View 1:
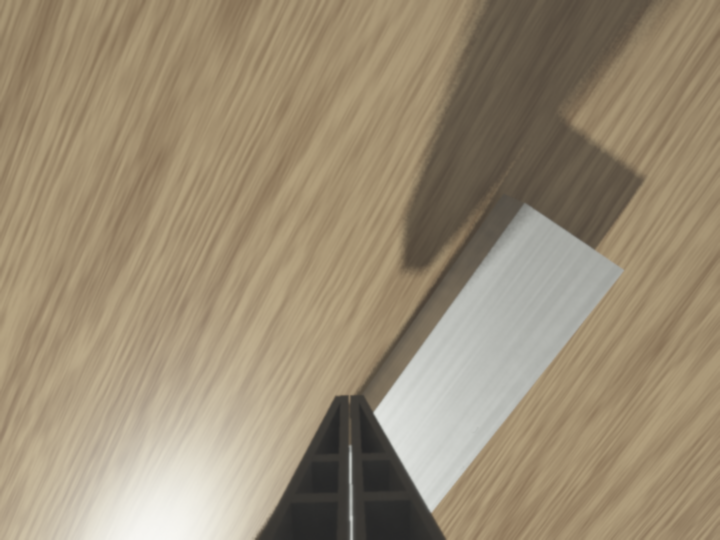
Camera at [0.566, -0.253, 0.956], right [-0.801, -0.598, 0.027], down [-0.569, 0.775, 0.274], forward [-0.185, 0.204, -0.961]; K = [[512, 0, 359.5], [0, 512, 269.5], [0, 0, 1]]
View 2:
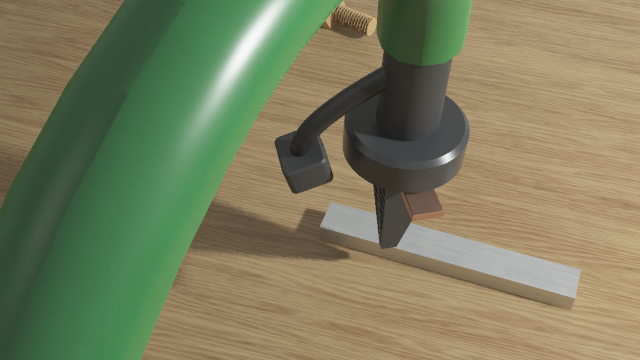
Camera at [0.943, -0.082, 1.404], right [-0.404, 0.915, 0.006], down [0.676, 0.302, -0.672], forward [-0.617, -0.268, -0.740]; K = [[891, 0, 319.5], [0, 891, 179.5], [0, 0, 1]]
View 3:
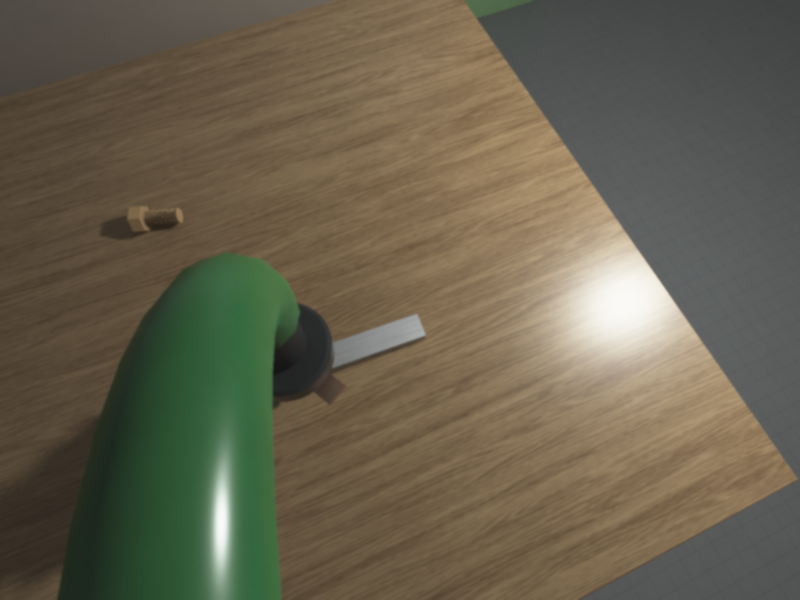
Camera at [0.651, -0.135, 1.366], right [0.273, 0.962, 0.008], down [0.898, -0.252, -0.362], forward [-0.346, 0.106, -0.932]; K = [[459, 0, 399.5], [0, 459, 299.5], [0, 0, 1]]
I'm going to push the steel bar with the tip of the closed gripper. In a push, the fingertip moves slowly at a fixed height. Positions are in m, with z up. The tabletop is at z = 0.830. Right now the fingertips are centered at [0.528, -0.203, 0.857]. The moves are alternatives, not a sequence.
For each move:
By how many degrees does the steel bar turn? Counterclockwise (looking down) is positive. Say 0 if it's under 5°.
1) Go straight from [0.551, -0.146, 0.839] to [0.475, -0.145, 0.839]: 26
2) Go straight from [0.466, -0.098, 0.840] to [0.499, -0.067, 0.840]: -11
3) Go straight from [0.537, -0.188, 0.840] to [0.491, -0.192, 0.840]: -19
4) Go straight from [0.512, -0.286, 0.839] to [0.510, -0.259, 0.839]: 0
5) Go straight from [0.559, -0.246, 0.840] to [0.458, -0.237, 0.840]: -32
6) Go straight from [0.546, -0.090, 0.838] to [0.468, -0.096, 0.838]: 24
